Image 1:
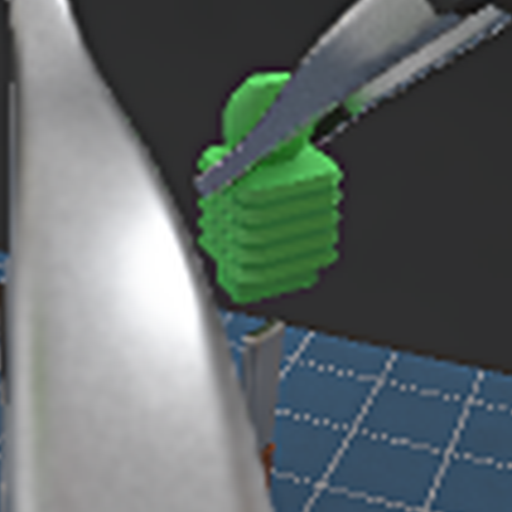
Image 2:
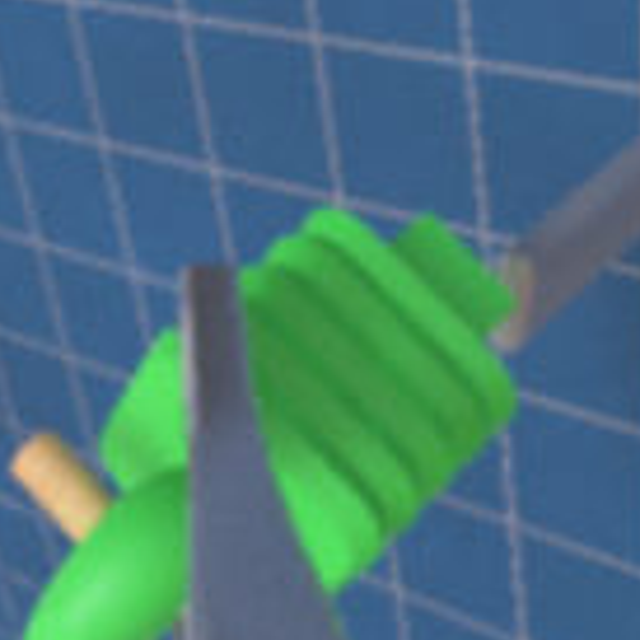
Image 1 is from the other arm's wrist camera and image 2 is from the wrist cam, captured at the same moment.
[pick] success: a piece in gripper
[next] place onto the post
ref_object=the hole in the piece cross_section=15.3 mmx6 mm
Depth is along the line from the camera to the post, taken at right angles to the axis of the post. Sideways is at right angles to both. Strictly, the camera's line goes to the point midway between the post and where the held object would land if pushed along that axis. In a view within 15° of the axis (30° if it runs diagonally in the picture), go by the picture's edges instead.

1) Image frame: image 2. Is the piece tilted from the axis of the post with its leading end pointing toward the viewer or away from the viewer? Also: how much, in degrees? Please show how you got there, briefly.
If it were straight, the piece would be seen about 48° from end-on
It's seen about 52° from end-on
Its back end leans 52 - 48 = 4° away from the viewer, so its leading end points toward the viewer
Answer: toward, 4°
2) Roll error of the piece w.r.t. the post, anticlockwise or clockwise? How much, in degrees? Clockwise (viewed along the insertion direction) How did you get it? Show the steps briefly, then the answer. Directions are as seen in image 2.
Across its leading end, its midline runs from [385, 261] to [472, 350]
Matched to the post, that would run from [379, 278] to [480, 334]
So it's rolled about 25° clockwise
Answer: clockwise, 25°
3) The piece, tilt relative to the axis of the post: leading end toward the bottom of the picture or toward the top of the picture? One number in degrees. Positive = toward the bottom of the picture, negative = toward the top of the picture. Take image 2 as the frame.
-2
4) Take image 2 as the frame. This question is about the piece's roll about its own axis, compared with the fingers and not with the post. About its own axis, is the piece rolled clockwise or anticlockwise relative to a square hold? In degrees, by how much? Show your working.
Across its leading end, its midline runs from [385, 261] to [472, 350]
Square in the fingers, that would run from [379, 278] to [480, 334]
So it's rolled about 25° clockwise
Answer: clockwise, 25°
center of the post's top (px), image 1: [264, 327]
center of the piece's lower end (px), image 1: [266, 282]
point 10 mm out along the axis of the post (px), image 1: [268, 292]
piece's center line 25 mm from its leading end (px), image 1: [268, 194]
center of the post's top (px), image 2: [502, 308]
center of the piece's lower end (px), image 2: [428, 305]
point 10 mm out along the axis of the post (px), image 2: [452, 352]
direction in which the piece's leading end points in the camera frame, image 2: [0.64, -0.53, 0.56]
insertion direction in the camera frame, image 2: [0.63, -0.47, 0.62]
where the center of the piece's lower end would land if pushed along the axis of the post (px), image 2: [480, 263]
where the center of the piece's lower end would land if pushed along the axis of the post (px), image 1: [263, 316]
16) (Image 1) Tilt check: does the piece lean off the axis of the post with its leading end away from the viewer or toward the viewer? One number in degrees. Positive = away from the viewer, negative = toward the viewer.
4
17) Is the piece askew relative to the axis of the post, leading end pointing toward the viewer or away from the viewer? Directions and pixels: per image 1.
away
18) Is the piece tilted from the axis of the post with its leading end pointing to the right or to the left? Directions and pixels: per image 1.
right
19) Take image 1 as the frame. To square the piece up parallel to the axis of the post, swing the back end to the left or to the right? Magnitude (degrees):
right, 2°
